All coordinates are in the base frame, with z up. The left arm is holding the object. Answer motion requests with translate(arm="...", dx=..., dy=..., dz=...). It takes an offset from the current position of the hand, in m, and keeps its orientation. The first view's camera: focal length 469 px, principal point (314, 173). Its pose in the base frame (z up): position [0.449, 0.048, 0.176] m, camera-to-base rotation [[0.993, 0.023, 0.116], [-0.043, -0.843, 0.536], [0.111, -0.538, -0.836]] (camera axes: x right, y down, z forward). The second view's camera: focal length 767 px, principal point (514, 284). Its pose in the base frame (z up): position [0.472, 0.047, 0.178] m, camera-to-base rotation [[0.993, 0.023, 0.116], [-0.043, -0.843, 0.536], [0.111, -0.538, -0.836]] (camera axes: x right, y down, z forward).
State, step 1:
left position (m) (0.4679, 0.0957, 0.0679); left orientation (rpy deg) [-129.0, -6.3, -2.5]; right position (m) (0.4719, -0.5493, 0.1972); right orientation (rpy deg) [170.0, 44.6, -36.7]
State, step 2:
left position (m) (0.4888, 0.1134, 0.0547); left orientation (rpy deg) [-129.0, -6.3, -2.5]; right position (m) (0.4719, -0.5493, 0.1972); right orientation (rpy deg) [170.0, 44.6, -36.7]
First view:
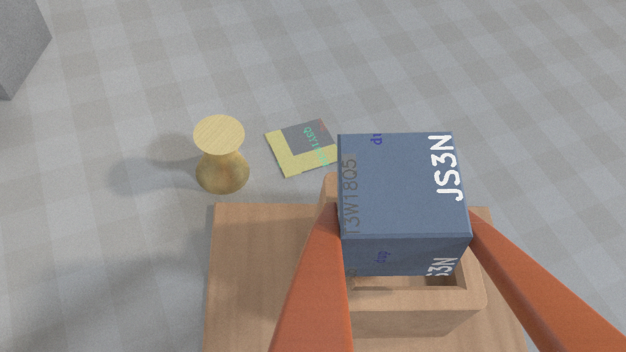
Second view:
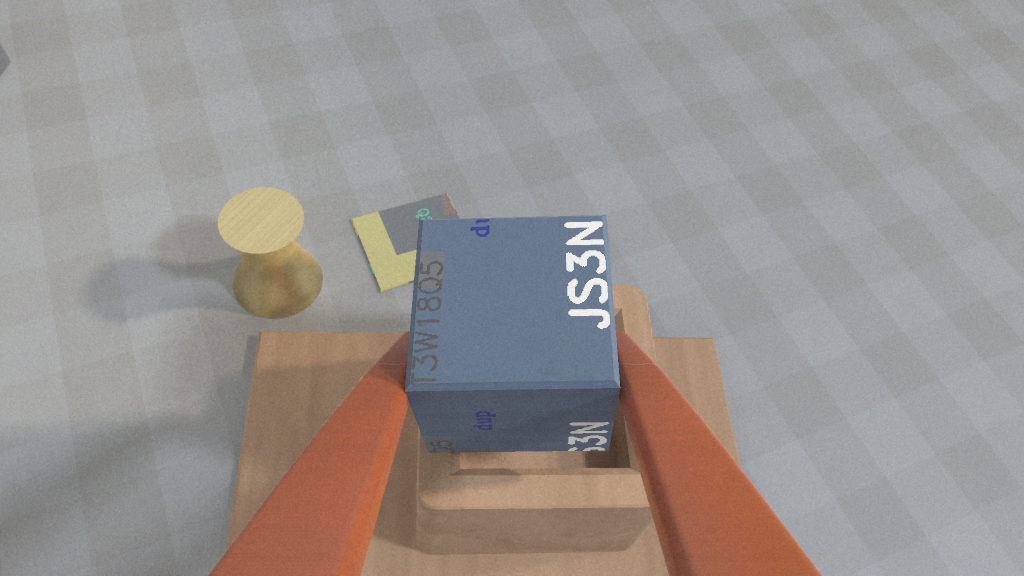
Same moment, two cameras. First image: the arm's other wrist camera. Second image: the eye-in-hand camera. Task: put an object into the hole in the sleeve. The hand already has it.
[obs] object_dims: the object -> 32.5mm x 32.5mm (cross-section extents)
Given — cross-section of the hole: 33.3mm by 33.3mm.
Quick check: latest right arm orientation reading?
[170.0, 44.6, -36.7]
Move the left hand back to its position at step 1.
translate(arm="left", dx=-0.0209, dy=-0.0177, dz=0.0132)
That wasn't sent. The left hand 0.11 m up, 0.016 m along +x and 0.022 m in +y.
translate(arm="left", dx=0.0160, dy=0.0220, dz=0.1100)
